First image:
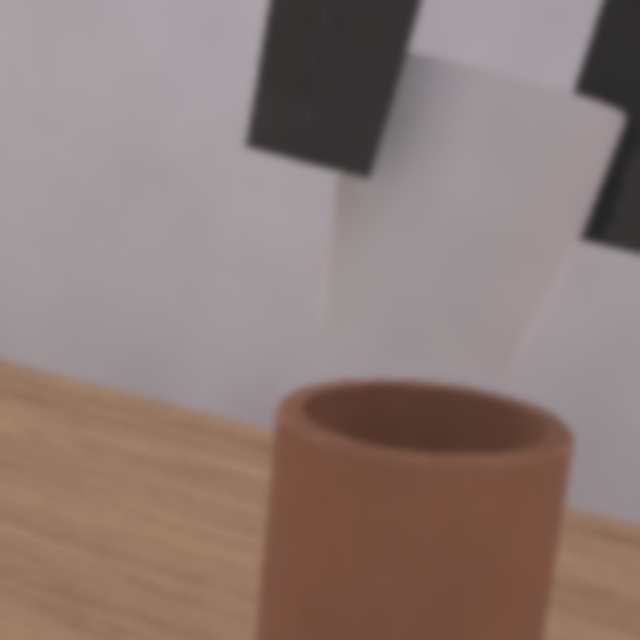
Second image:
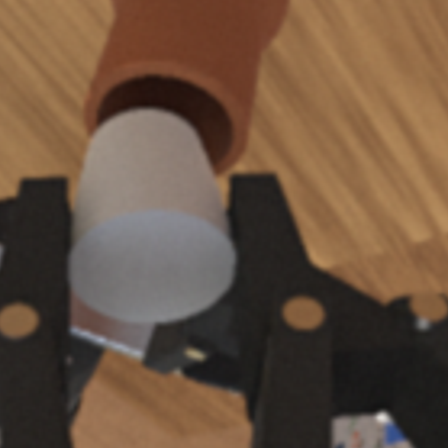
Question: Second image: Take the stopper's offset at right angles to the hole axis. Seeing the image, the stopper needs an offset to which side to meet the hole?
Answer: The right
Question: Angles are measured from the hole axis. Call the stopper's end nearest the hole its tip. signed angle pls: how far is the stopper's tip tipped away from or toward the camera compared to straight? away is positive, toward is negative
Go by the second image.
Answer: +7.2°
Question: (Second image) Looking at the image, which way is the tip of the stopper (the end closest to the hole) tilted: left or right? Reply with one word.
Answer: left
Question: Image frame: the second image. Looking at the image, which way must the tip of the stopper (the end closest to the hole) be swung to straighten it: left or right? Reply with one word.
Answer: right
